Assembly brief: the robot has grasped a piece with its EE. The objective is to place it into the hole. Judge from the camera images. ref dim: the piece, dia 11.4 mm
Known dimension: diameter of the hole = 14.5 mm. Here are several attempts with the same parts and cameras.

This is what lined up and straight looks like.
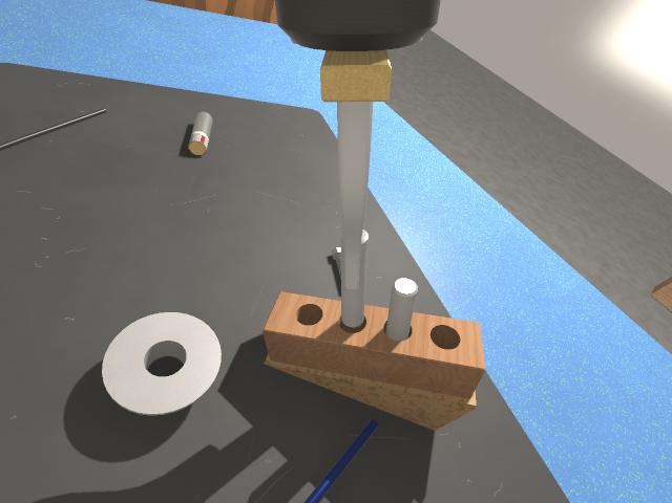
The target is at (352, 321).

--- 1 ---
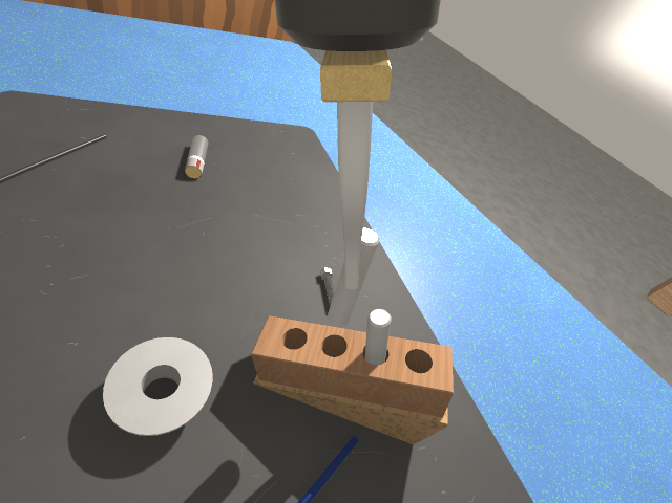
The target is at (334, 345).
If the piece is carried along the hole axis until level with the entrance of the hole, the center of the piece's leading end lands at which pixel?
(338, 345)

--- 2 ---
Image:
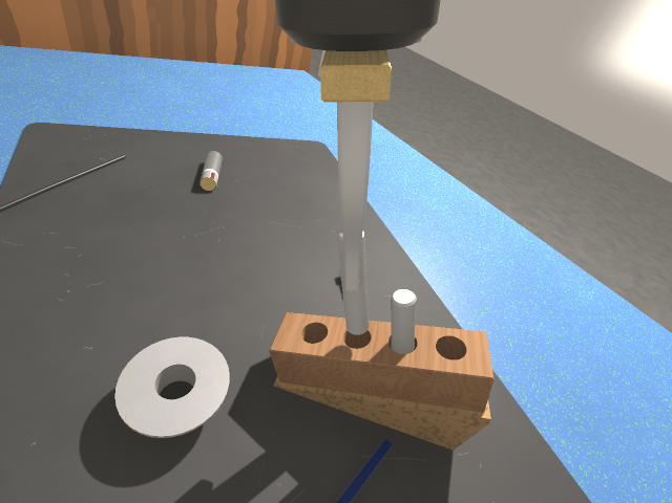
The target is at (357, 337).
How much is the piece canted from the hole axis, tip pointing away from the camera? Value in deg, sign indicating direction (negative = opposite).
-2.1
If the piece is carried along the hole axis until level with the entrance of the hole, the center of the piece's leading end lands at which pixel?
(358, 339)

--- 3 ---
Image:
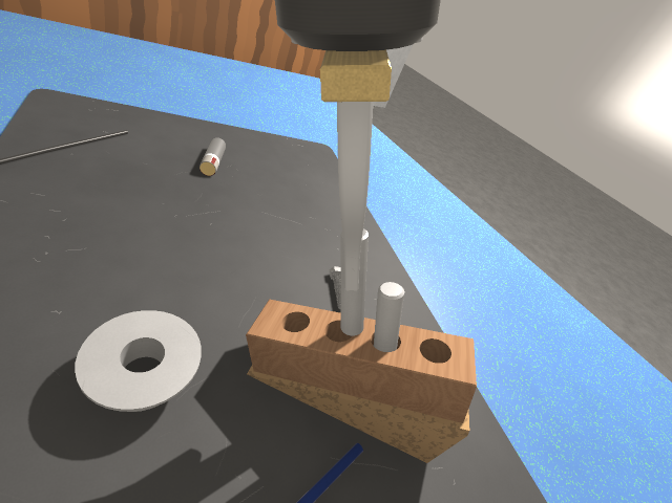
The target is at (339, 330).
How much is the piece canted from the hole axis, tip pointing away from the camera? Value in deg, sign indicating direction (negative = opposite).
0.0
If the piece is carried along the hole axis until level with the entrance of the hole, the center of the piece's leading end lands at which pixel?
(352, 328)

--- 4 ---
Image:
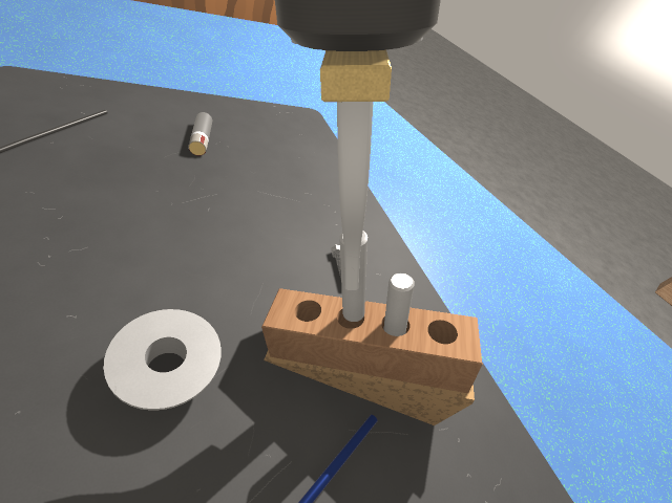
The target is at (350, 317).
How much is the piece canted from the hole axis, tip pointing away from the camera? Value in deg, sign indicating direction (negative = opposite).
4.7
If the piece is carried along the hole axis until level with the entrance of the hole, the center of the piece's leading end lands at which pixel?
(353, 315)

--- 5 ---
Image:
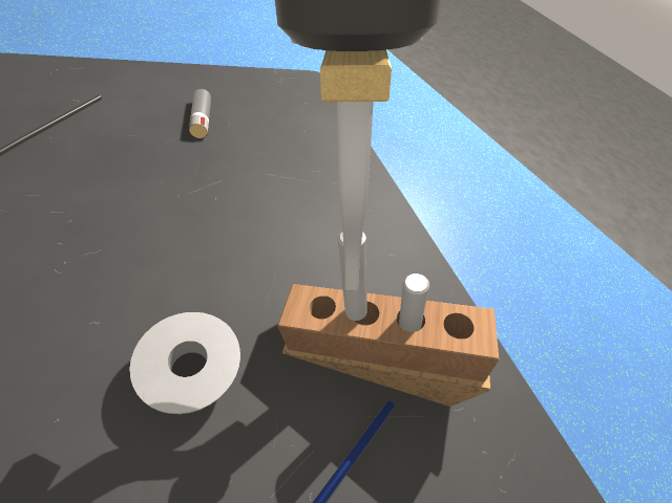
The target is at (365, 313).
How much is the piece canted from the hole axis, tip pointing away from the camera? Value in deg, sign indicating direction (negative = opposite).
-1.9
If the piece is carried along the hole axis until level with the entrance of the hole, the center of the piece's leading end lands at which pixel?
(356, 312)

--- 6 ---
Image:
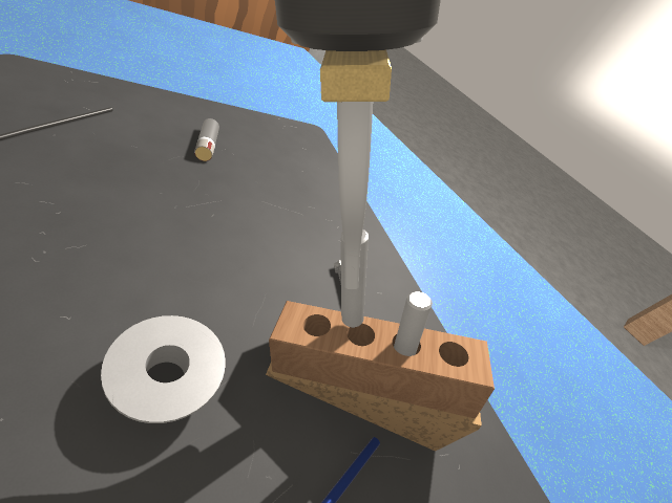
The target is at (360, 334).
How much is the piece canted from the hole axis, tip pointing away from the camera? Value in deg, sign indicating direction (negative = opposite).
3.7
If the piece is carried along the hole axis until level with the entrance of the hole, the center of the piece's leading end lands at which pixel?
(351, 325)

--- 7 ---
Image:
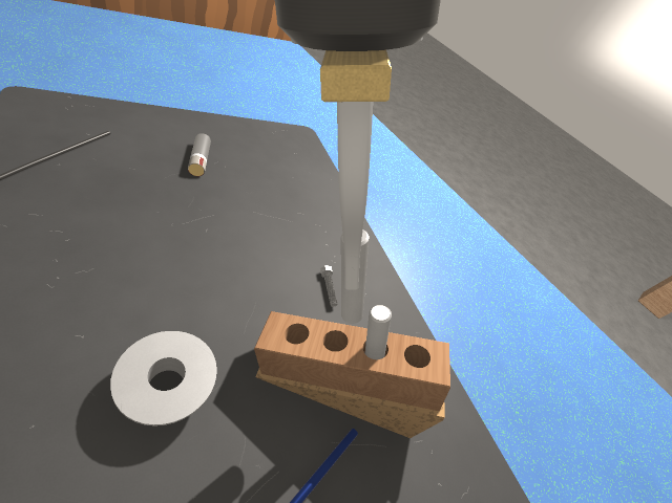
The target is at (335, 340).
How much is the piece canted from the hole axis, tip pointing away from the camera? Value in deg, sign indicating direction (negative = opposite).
3.2
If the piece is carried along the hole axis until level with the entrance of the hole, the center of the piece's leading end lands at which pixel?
(350, 344)
